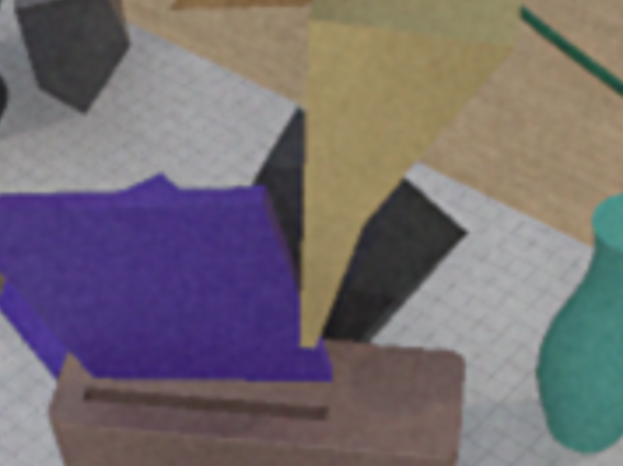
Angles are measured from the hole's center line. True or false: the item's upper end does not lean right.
true
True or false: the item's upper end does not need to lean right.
false
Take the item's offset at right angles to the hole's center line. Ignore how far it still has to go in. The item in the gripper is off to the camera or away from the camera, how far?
Away from the camera, 3.5 mm.
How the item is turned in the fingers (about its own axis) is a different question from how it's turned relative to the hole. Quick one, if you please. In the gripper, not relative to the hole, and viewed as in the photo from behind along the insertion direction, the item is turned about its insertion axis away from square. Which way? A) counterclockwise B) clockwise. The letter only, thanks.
A
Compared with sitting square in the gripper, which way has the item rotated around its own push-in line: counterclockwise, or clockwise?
It has rotated counterclockwise, by 3 degrees.
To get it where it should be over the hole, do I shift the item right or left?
left
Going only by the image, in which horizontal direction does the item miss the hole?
Rightward
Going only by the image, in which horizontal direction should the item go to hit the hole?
Leftward
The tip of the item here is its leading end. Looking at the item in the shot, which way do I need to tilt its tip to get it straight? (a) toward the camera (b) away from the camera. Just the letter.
a
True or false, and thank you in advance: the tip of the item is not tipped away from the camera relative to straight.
False
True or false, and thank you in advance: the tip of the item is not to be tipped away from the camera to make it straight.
True
